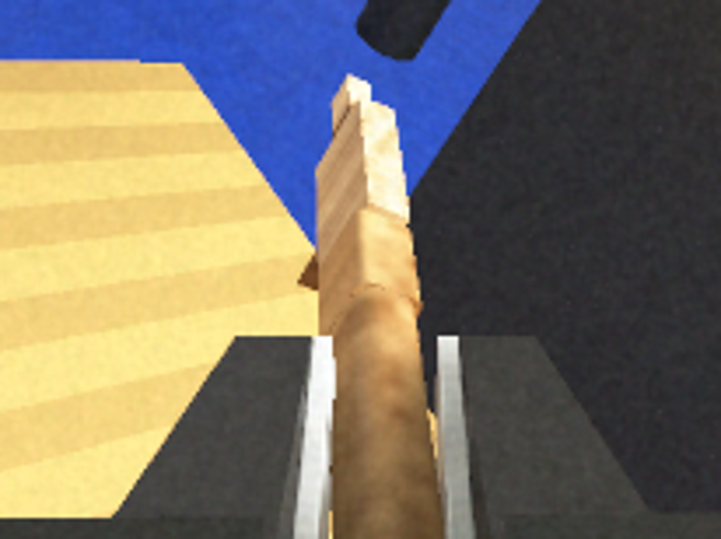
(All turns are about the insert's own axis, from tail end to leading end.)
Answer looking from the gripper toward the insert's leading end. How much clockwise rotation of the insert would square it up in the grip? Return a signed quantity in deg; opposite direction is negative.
-28
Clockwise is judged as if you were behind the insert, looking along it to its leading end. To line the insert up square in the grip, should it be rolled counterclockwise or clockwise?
Counterclockwise
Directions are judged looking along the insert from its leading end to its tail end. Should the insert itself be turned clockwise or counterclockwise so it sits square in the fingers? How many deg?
Clockwise, 28°
